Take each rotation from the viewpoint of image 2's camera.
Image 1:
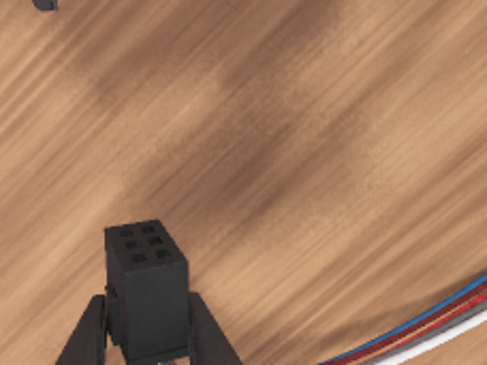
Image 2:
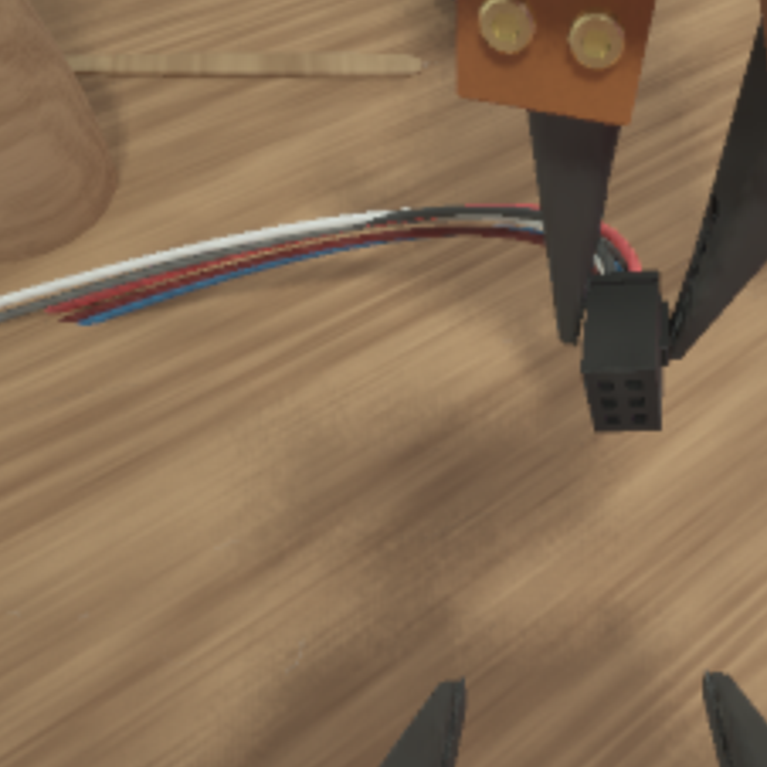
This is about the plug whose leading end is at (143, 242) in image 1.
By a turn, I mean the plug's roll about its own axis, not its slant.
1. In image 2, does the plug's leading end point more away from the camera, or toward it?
Toward
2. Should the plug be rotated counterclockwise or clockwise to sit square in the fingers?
Clockwise
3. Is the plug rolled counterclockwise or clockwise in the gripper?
Counterclockwise
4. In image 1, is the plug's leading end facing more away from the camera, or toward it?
Toward
